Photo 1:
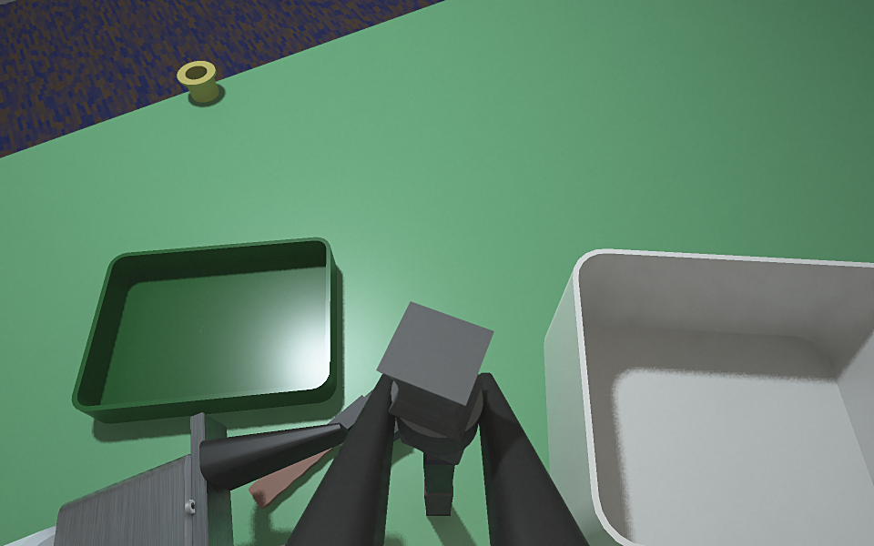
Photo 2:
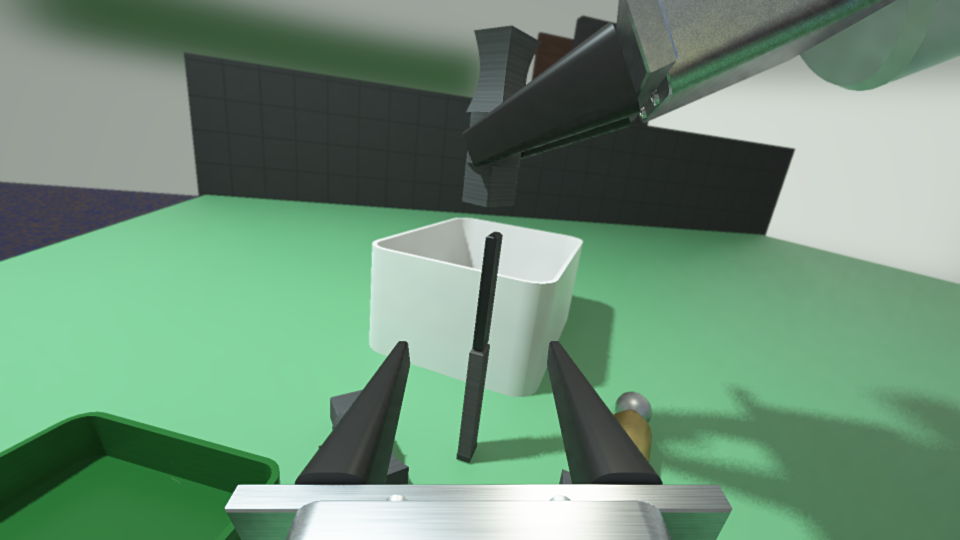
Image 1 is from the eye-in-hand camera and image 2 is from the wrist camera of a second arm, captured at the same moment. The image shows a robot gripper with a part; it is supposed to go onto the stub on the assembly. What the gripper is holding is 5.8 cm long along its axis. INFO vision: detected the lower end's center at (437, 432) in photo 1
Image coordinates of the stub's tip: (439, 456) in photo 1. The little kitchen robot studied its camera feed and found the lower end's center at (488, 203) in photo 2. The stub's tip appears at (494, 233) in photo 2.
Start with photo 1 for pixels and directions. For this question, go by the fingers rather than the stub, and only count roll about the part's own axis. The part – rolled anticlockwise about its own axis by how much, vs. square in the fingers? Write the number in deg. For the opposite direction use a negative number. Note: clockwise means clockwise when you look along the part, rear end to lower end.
-22
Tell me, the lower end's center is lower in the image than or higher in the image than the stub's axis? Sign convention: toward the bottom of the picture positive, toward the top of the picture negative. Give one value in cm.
-0.4
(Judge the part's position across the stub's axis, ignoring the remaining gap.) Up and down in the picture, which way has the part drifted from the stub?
Up
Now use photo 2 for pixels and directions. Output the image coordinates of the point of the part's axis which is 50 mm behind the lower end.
(504, 62)
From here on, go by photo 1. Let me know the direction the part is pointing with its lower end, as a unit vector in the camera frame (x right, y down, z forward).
[0.00, 0.53, 0.85]
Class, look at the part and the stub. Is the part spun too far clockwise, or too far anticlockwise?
clockwise
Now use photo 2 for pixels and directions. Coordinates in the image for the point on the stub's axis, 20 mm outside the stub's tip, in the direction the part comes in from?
(501, 182)
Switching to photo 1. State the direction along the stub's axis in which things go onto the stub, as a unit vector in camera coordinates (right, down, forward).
[0.00, 0.53, 0.85]
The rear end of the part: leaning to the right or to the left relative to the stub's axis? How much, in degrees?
0°
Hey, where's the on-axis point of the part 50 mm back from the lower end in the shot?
(436, 366)
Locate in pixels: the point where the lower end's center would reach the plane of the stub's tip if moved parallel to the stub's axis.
(437, 442)
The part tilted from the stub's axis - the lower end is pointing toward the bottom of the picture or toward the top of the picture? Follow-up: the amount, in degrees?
0°
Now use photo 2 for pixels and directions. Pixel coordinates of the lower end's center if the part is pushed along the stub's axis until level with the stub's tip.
(485, 231)
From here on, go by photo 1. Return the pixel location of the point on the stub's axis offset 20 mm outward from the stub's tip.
(439, 438)
